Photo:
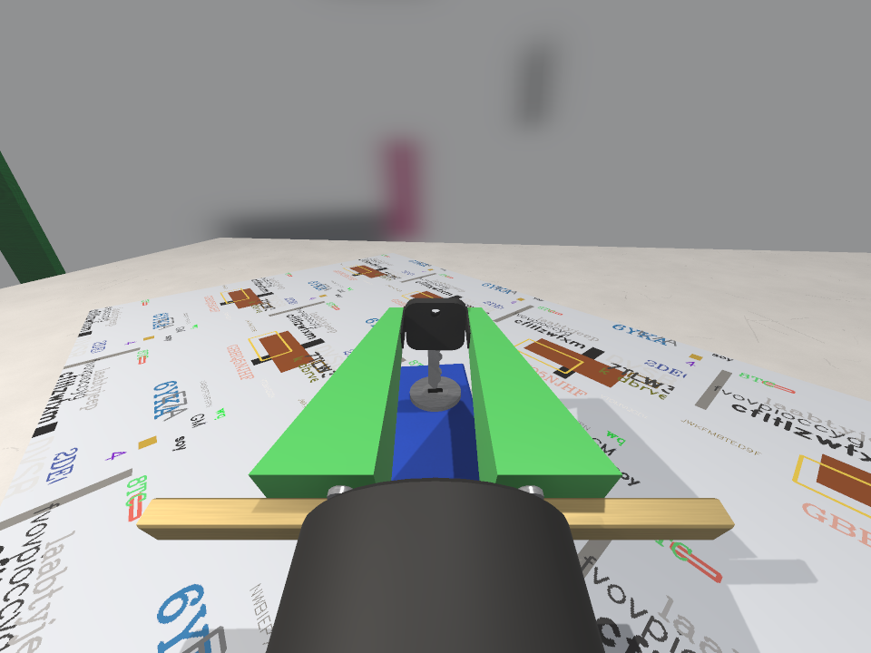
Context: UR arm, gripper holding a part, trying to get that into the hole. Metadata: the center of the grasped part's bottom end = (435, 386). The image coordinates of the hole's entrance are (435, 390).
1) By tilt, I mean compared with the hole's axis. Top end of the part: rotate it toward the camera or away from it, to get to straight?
Away

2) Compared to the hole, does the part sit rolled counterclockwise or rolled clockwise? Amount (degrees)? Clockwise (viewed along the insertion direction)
Hard to tell from this view: somewhere between 17.0° clockwise and 12.0° counterclockwise. A closer look or another angle would help.

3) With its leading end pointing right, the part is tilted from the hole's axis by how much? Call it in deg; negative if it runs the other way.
-1.3

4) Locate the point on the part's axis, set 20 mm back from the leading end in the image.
(435, 354)

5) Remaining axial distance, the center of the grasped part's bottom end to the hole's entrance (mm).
2.0 mm

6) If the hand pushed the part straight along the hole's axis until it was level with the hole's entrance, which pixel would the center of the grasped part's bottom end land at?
(435, 389)

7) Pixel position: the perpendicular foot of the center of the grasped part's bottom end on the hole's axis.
(435, 386)

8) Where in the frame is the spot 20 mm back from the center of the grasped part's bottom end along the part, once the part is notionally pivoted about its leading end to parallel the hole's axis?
(434, 348)

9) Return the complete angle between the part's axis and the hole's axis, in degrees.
12.0
